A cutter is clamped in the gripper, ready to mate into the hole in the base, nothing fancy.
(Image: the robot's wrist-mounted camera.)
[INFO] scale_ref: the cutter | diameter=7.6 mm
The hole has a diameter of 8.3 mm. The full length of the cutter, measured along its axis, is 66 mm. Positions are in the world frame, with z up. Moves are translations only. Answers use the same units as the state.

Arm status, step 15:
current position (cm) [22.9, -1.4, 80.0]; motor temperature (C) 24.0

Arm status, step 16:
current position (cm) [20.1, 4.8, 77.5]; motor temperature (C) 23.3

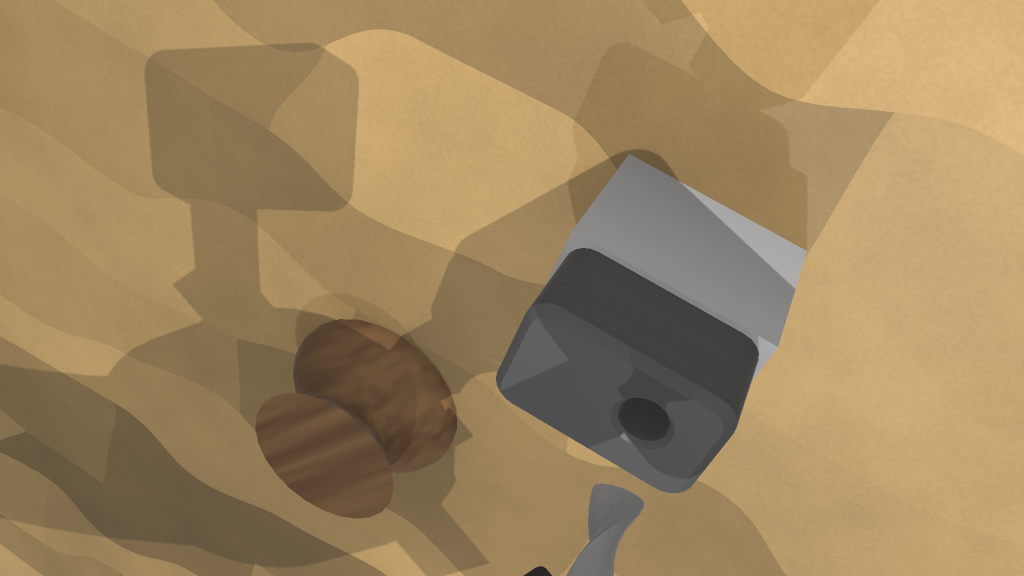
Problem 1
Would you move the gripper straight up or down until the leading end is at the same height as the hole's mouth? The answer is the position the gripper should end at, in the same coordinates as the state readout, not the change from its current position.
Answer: [20.1, 4.8, 76.1]
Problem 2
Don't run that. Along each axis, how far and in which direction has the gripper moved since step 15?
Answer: [-2.8, 6.2, -2.5]
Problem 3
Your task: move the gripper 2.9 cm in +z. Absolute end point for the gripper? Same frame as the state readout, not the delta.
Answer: [20.1, 4.8, 80.4]
